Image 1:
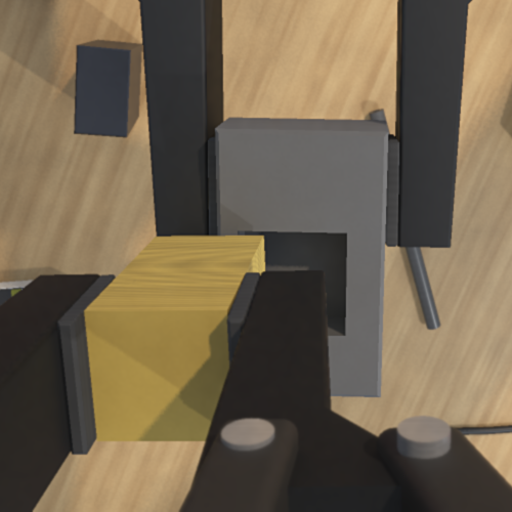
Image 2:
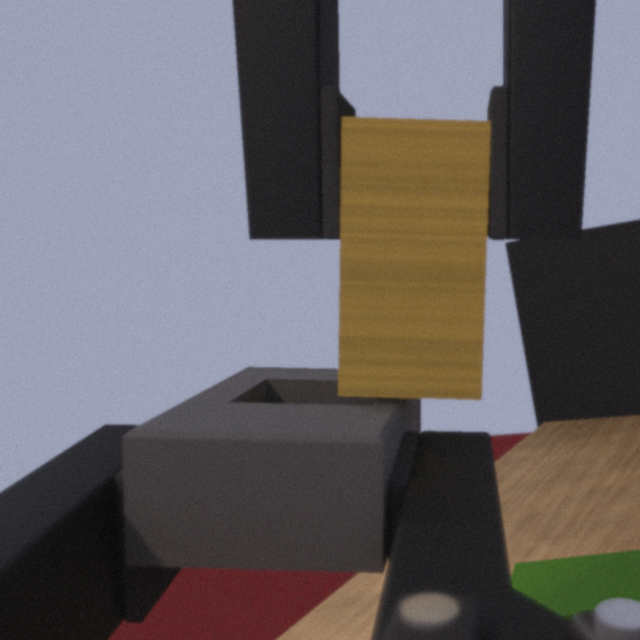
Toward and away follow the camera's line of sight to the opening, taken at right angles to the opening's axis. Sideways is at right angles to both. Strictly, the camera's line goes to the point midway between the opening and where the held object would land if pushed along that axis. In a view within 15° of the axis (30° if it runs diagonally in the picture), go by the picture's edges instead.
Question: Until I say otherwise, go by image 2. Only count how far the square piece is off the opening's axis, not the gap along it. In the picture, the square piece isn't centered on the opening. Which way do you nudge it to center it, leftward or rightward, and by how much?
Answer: Leftward, 14.2 mm
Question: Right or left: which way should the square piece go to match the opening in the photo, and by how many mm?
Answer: Left, 14.2 mm
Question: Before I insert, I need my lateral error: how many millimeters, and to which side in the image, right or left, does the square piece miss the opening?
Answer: 14.2 mm, right
